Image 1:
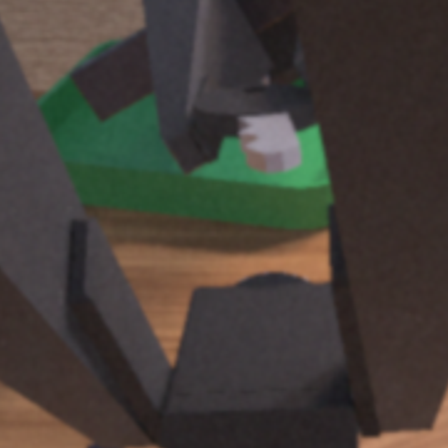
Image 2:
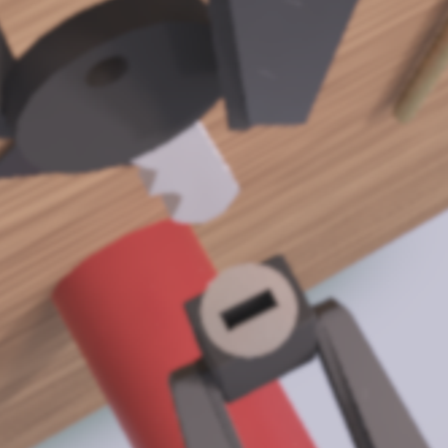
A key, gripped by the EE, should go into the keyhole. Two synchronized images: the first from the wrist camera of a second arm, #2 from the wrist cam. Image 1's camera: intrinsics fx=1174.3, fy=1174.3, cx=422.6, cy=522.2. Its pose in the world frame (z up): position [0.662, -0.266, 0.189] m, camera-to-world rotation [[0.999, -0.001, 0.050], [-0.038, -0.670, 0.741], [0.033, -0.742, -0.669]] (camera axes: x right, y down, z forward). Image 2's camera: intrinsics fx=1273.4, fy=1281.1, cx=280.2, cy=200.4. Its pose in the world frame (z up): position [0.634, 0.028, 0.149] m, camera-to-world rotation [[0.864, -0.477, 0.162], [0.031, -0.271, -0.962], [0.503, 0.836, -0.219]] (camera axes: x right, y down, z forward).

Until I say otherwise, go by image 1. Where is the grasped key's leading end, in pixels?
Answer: (274, 162)
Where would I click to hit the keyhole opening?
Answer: (277, 332)
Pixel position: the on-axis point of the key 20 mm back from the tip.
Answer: (263, 128)
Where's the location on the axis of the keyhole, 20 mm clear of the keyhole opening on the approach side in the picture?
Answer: (286, 256)
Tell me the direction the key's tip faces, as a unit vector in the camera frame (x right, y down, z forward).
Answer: [0.19, 0.52, -0.83]
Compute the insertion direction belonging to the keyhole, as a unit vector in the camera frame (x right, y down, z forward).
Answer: [0.05, 0.59, -0.80]
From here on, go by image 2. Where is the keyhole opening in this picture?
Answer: (248, 309)
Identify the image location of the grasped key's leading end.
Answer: (208, 207)
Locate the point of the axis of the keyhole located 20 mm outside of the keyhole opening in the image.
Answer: (241, 268)
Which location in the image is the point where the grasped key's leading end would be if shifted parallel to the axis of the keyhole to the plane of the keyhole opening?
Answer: (235, 325)
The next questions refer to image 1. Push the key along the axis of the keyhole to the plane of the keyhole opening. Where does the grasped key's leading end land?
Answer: (249, 323)
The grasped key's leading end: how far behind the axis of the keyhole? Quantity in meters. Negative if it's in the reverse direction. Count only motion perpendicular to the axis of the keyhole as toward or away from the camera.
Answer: -0.0005
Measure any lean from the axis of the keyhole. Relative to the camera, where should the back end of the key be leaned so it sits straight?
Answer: Toward the camera
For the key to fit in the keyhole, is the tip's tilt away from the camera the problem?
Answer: No
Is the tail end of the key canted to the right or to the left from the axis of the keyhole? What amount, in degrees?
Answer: 7 deg left
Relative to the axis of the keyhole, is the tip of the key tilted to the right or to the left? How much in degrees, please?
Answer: 7 deg right
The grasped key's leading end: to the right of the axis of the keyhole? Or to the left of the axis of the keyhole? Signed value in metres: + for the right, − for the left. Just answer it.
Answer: -0.0031
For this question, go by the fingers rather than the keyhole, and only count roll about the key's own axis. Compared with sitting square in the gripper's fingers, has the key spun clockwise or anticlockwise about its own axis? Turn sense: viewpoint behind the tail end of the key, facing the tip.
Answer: Anticlockwise
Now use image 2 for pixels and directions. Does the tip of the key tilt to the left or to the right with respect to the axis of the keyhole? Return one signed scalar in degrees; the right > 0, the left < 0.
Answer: 9
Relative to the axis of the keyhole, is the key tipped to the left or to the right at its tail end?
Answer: Left
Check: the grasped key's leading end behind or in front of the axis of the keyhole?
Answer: In front
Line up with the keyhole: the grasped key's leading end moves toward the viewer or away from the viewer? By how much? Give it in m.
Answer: 0.0019 m away
